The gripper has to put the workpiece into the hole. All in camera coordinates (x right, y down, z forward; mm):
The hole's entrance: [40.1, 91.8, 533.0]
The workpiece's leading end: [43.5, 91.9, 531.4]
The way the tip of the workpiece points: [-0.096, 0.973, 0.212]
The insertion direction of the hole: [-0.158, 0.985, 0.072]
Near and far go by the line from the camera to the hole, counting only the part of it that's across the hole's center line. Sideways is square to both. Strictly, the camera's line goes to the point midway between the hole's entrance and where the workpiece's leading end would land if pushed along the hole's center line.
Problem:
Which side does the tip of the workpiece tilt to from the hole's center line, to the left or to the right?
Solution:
right
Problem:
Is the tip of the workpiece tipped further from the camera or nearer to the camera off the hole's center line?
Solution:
further
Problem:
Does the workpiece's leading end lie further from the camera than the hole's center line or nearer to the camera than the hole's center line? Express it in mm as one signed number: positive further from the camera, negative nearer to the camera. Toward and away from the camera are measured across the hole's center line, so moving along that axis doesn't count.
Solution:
-1.2
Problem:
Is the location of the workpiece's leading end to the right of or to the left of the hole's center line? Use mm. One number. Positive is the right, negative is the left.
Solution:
3.5
